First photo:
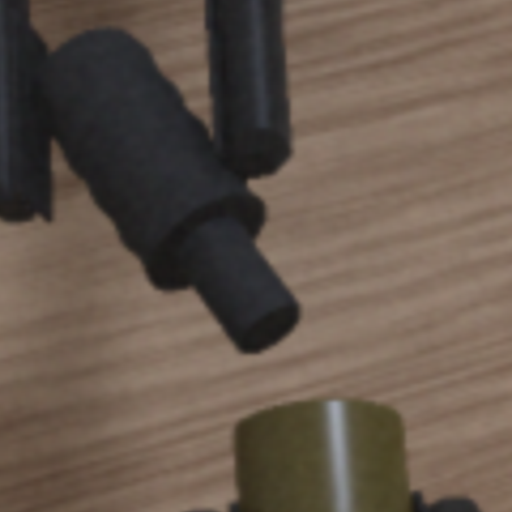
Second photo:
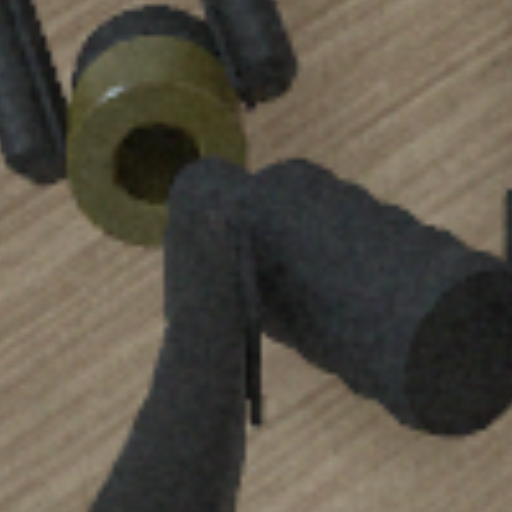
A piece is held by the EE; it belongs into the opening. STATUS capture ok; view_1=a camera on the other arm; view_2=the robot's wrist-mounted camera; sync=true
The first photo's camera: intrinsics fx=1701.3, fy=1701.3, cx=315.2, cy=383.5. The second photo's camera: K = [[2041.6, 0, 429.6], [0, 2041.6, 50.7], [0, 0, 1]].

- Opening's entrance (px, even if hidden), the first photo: [317, 423]
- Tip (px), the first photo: [270, 330]
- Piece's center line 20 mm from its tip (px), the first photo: [169, 190]
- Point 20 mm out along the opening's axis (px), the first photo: [302, 237]
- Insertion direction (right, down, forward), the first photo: [0.08, 0.95, -0.31]
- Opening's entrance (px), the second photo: [158, 165]
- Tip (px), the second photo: [203, 196]
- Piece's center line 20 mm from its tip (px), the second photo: [334, 272]
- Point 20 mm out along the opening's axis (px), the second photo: [161, 253]
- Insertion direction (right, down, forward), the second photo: [-0.14, -0.32, 0.94]
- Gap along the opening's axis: 10 mm
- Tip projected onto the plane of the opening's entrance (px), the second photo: [199, 155]
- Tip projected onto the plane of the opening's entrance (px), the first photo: [277, 426]
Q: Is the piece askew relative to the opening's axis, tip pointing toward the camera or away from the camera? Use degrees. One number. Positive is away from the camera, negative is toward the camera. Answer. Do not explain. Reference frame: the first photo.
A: -8
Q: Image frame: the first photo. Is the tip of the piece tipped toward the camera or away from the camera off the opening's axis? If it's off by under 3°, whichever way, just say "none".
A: Toward
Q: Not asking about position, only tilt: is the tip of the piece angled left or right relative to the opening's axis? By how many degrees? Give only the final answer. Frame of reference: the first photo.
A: Right, 29°
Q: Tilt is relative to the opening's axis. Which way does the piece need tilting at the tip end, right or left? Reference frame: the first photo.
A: Left
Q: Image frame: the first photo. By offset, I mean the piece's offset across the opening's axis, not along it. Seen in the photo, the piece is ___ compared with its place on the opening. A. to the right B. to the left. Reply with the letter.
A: B
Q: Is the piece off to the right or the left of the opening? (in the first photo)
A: It's off to the left.
